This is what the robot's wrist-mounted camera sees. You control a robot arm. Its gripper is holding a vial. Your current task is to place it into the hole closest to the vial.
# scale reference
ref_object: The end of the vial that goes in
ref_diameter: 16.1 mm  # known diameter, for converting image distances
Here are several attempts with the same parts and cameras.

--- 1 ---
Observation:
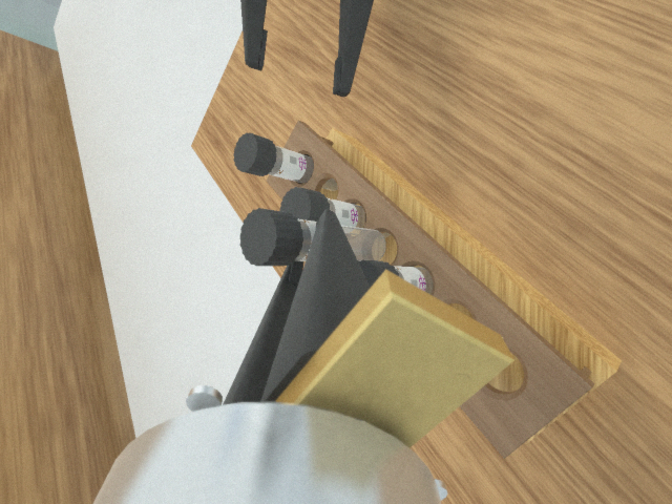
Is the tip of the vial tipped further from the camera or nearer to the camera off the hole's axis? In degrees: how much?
further, 0.7 degrees
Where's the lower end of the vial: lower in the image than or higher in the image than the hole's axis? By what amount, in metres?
higher, 0.001 m
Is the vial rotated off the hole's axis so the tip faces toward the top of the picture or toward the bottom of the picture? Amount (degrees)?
up, 0.7 degrees
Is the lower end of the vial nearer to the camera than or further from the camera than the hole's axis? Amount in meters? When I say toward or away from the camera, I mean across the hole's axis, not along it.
further, 0.002 m
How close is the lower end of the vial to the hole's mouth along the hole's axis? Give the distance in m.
0.002 m

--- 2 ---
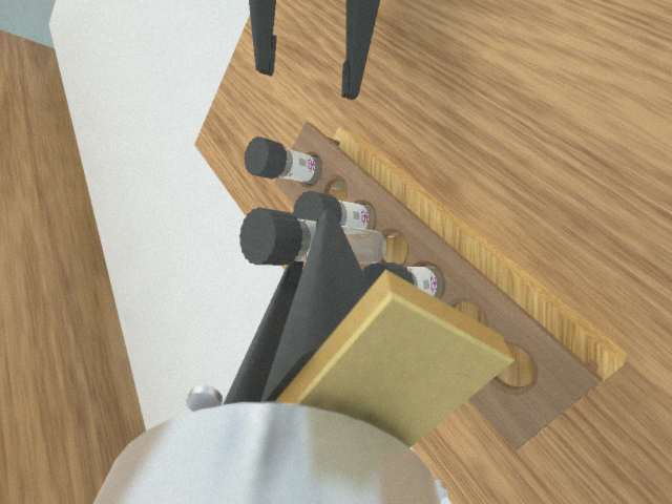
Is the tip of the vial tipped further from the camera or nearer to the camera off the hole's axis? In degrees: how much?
nearer, 0.2 degrees
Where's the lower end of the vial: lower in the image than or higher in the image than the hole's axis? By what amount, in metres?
higher, 0.001 m
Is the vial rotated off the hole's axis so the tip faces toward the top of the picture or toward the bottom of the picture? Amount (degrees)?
down, 1.6 degrees
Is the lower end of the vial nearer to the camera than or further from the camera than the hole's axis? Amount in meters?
further, 0.003 m
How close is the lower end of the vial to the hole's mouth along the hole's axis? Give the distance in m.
0.010 m

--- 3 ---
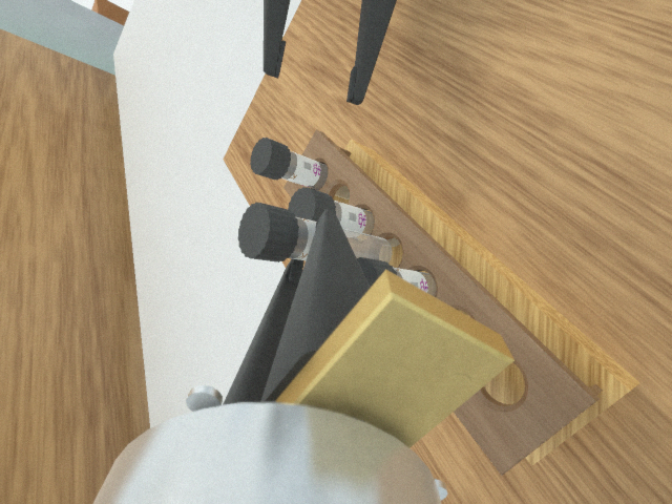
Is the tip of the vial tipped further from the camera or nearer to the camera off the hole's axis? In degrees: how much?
0.0 degrees
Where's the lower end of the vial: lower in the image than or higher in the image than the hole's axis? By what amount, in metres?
lower, 0.001 m
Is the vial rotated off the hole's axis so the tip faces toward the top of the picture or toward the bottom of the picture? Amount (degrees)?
0.0 degrees
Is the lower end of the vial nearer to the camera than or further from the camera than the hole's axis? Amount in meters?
0.000 m
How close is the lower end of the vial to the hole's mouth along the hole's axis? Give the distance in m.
0.004 m

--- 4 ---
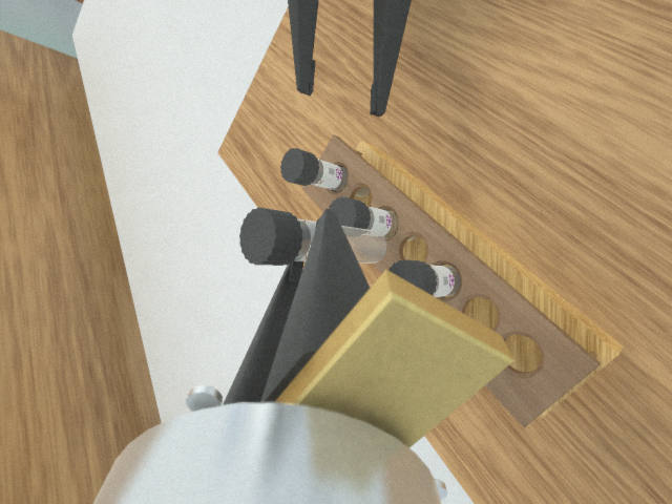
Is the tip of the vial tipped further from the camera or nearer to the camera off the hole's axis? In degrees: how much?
0.0 degrees
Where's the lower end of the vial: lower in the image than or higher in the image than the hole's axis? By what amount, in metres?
0.000 m
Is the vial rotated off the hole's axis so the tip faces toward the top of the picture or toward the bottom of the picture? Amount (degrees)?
0.0 degrees
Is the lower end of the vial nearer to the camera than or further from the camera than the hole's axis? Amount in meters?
0.000 m
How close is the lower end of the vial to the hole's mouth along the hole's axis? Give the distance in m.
0.037 m

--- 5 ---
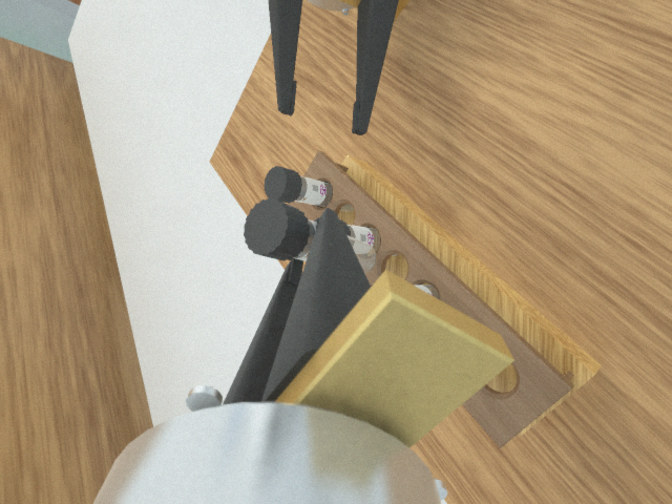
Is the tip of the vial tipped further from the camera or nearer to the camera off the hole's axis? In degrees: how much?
further, 7.9 degrees
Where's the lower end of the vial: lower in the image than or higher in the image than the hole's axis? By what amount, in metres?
higher, 0.005 m
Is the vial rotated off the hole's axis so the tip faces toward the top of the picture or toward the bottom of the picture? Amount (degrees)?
down, 7.4 degrees
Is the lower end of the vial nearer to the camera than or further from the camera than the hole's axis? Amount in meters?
nearer, 0.003 m
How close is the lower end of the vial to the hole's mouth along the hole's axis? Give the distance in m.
0.033 m

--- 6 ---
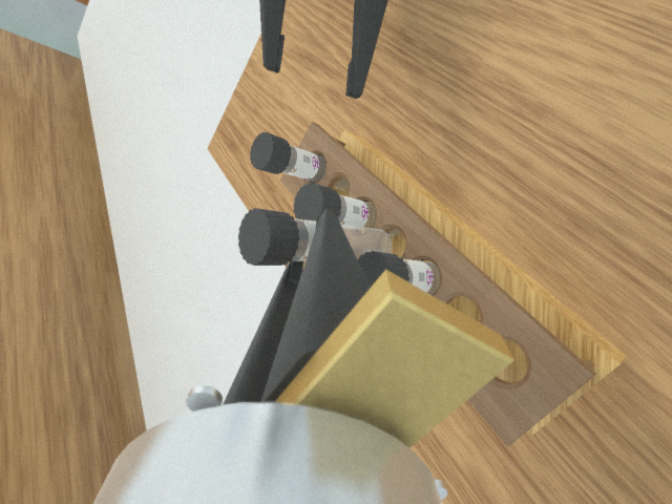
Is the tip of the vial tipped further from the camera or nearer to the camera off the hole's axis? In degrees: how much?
nearer, 2.5 degrees
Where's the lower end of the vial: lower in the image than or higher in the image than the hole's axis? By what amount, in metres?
lower, 0.001 m
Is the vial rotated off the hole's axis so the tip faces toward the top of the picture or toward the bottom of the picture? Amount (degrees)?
up, 2.2 degrees
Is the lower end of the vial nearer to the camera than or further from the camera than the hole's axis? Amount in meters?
nearer, 0.002 m
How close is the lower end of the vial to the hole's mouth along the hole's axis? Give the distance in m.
0.011 m

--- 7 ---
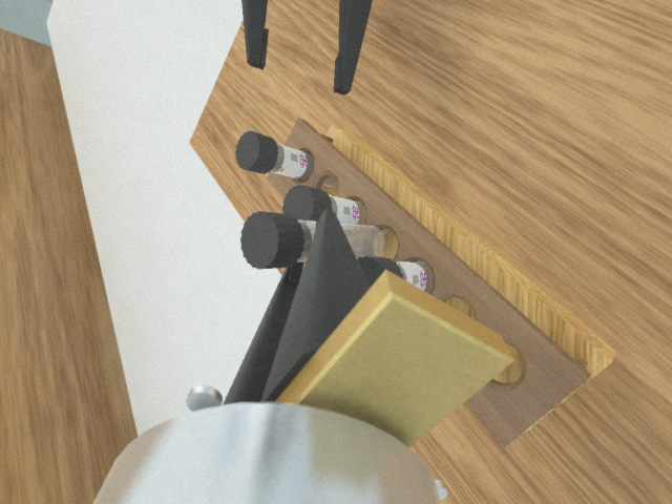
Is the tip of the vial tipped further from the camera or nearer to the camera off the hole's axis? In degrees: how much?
further, 1.7 degrees
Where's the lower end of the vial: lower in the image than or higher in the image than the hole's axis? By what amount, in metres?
higher, 0.001 m
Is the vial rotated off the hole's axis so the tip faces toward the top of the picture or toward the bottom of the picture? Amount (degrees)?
up, 2.2 degrees
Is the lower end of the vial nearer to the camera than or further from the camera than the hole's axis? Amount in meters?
further, 0.002 m
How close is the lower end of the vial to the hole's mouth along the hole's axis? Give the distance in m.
0.006 m

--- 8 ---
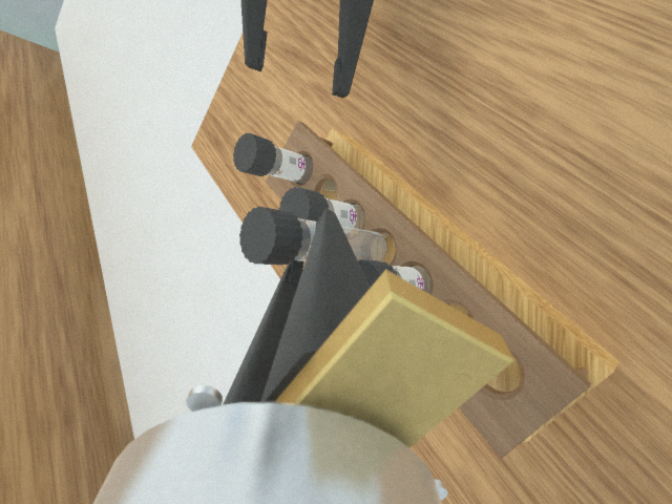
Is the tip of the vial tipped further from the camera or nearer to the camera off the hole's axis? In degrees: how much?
0.0 degrees
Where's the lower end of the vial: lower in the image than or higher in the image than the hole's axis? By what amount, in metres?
0.000 m
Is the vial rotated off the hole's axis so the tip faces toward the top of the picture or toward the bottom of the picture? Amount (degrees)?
down, 0.4 degrees
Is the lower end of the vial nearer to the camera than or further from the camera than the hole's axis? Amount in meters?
further, 0.001 m
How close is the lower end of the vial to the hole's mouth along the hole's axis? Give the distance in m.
0.003 m
